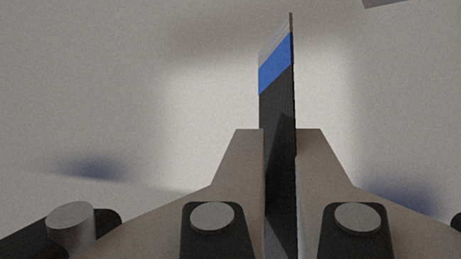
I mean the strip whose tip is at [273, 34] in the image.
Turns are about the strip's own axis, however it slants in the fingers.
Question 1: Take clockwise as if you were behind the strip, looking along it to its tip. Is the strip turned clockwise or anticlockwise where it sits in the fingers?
clockwise

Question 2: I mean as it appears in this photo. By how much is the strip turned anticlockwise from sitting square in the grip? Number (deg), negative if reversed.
-19
